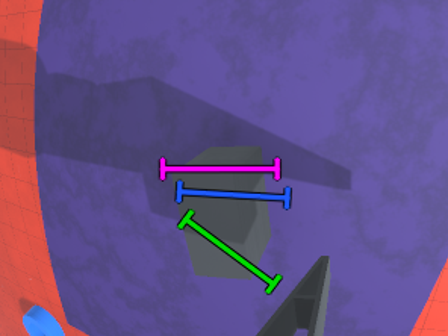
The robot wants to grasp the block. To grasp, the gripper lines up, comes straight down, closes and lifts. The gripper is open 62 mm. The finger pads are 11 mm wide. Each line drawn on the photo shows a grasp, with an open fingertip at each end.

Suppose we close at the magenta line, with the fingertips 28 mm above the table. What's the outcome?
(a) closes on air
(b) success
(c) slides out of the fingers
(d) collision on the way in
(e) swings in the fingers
b
